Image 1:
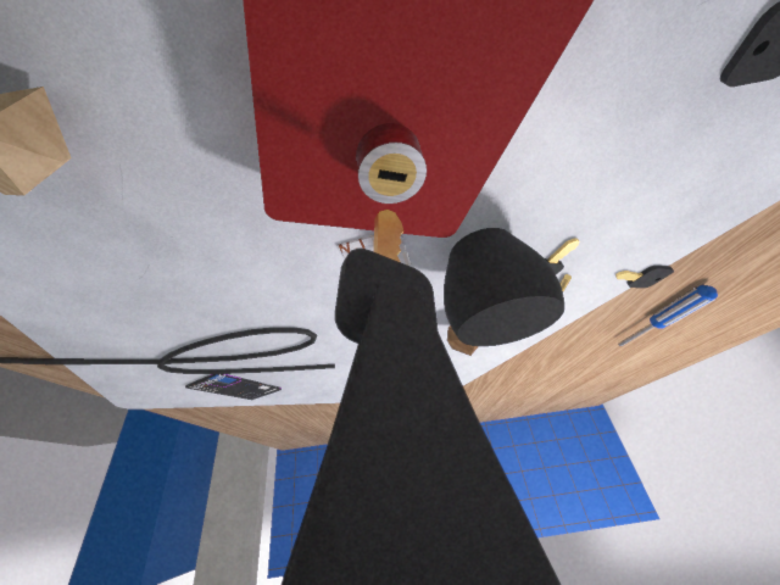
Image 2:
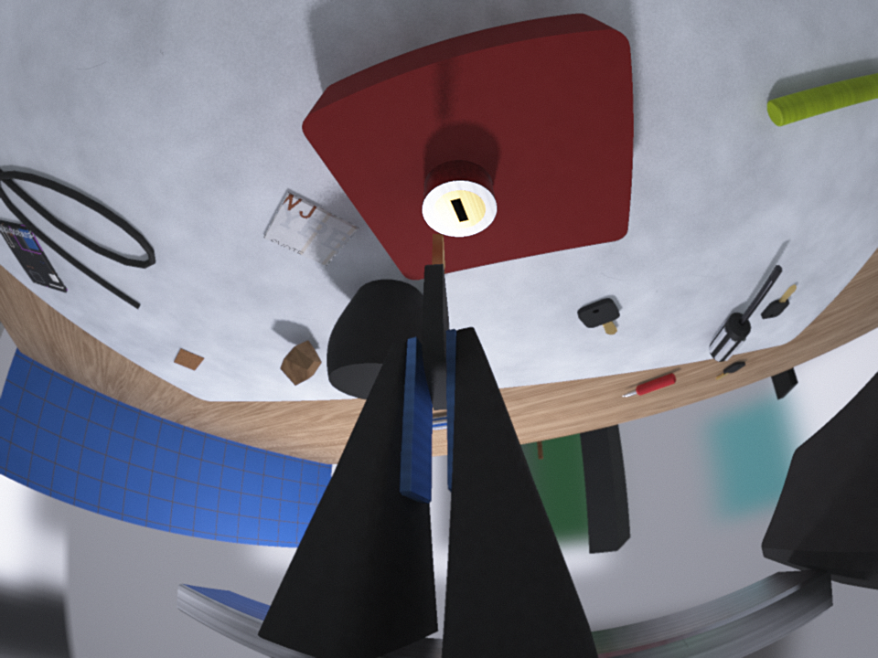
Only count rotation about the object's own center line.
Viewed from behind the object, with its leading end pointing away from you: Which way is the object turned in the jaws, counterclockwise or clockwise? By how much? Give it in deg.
15 degrees clockwise
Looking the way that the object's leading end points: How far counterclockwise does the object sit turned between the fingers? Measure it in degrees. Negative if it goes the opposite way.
-15
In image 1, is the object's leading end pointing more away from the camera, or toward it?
Away
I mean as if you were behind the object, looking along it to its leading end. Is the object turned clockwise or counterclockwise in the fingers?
Clockwise
